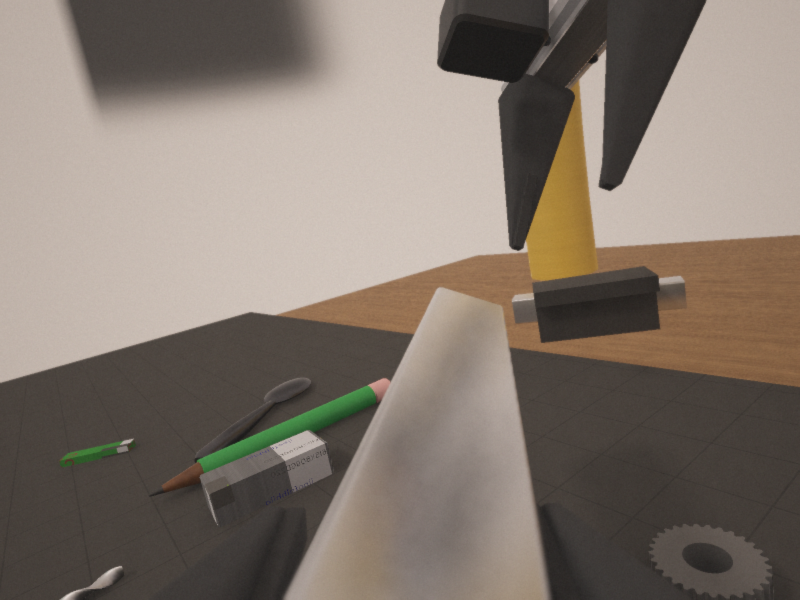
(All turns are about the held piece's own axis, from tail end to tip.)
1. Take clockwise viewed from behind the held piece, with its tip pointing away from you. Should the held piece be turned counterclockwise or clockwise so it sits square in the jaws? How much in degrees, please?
Counterclockwise, 17 degrees
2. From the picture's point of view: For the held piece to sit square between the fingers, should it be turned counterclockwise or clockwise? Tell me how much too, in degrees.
Counterclockwise, 17 degrees
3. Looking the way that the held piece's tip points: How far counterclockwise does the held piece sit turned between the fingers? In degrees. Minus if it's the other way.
-17
